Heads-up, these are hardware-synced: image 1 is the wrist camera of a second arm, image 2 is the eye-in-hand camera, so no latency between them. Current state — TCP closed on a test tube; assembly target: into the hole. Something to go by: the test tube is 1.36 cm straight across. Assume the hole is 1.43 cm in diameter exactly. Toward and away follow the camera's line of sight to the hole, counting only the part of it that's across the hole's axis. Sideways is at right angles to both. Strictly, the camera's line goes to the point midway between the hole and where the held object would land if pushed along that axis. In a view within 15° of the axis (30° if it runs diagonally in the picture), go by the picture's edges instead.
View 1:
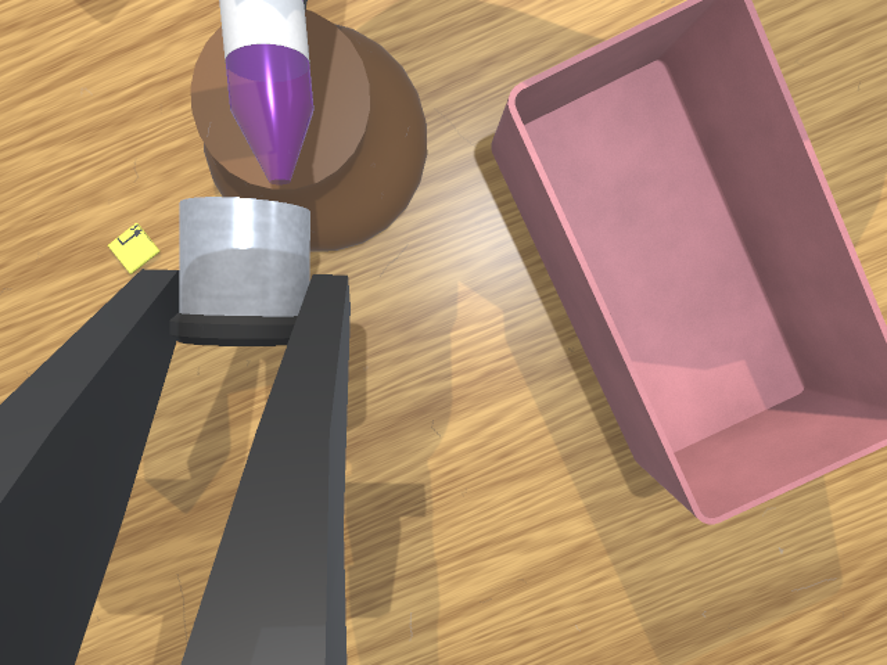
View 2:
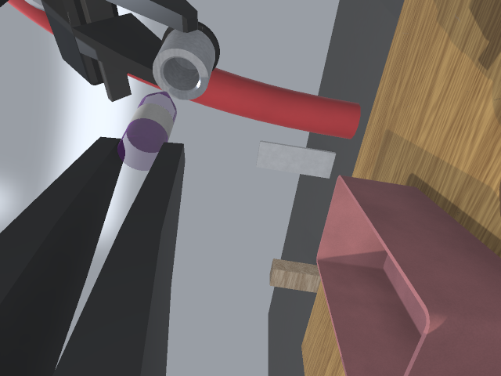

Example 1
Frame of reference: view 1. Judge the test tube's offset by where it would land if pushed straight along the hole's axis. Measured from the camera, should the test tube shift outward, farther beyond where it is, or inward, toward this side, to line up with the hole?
Outward

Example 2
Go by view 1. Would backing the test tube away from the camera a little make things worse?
No

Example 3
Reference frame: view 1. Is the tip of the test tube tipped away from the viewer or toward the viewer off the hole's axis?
Toward

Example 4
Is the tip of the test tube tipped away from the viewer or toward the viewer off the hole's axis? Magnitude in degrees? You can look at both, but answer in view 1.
5.1° toward

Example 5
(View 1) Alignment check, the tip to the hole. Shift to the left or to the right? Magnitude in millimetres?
5.4 mm left

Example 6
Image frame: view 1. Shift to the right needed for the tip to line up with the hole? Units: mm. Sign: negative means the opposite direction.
-5.4

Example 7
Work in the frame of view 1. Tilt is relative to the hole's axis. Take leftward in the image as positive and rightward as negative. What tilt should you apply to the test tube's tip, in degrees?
5.9°

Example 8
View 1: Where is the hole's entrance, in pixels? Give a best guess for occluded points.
x=247, y=208

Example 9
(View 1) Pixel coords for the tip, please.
x=279, y=182

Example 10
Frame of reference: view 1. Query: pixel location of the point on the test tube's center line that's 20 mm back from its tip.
x=268, y=64

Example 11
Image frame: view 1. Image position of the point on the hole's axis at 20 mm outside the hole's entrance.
x=248, y=94

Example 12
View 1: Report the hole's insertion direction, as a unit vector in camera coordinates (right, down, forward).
[-0.03, 1.00, 0.05]

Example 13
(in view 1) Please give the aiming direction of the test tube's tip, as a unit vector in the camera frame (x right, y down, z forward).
[0.10, 1.00, 0.00]

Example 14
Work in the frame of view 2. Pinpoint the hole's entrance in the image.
x=180, y=75

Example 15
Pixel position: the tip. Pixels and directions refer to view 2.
x=164, y=95

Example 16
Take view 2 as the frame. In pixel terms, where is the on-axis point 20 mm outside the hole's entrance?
x=168, y=105

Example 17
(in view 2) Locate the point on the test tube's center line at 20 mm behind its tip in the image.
x=154, y=120

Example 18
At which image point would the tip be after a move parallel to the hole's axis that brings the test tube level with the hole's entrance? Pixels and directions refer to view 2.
x=167, y=90

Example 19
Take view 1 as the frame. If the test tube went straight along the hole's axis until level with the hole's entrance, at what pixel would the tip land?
x=279, y=203

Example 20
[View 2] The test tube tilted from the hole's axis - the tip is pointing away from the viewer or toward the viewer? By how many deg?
7.7° away
